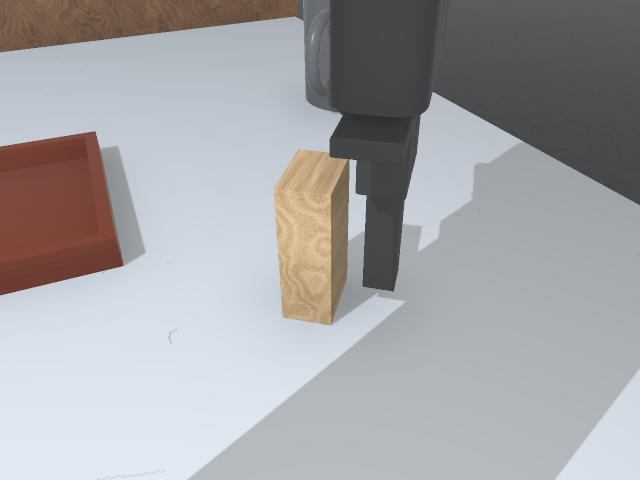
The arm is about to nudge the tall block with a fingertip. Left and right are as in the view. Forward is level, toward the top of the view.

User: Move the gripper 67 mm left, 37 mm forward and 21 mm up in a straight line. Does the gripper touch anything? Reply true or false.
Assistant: true
